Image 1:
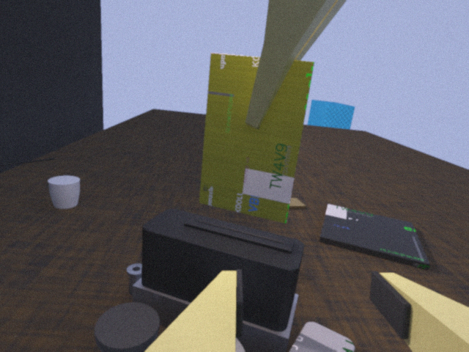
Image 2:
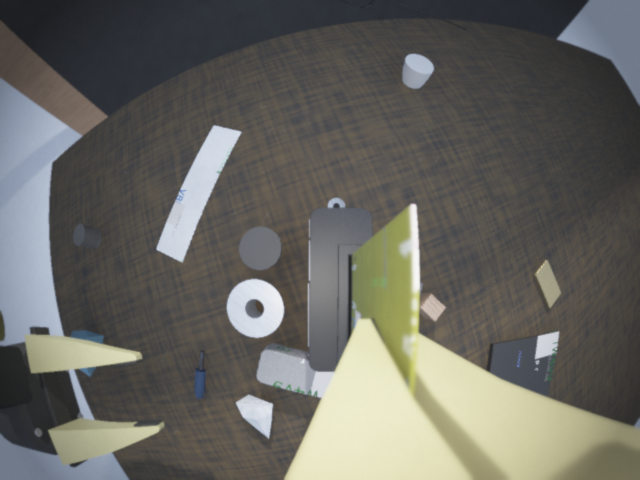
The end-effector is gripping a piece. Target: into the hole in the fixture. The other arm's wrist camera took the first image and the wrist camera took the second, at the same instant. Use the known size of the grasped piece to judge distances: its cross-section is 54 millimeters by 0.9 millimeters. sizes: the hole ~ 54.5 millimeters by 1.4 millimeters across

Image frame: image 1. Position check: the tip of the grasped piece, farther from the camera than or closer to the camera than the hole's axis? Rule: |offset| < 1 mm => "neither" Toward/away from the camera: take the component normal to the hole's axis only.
neither
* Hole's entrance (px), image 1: [238, 231]
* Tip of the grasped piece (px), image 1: [241, 212]
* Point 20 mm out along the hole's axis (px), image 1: [242, 200]
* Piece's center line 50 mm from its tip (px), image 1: [251, 128]
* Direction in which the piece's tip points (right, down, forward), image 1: [-0.11, 0.95, 0.30]
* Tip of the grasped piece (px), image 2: [353, 308]
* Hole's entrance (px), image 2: [350, 305]
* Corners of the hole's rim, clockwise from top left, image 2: [349, 256], [351, 256], [350, 352], [348, 352]
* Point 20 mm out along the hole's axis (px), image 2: [355, 309]
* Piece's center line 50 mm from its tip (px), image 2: [373, 325]
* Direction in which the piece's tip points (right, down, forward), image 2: [0.01, 0.13, 0.99]
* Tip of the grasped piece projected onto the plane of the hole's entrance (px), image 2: [350, 305]
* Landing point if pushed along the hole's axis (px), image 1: [238, 231]
